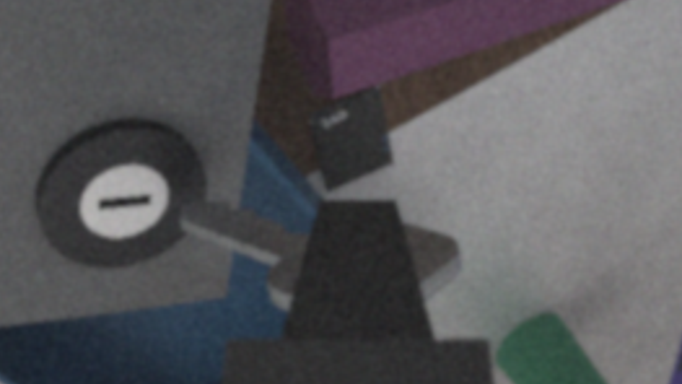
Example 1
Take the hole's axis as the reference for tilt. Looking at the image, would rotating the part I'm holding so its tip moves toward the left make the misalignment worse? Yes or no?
Yes
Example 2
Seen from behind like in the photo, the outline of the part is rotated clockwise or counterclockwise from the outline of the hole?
counterclockwise
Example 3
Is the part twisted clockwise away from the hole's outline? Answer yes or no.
No
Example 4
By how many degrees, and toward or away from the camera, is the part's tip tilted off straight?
12.4 degrees, away from the camera.
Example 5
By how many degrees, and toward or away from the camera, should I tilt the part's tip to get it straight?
12.4 degrees, toward the camera.
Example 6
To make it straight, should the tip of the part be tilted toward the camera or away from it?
The tip should be tilted 12.4° toward the camera.
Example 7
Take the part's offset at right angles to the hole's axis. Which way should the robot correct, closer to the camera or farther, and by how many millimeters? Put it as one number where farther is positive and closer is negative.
-4.3 mm
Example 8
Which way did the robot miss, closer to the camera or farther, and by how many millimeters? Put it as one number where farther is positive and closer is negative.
+4.3 mm
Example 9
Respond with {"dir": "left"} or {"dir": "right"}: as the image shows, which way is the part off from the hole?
{"dir": "right"}
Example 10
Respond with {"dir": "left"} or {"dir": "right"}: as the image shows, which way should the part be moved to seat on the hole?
{"dir": "left"}
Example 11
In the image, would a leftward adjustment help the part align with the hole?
Yes
